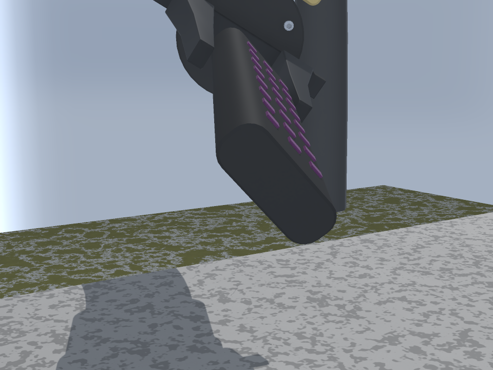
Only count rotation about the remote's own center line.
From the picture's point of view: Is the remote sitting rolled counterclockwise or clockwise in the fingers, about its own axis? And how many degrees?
18° clockwise
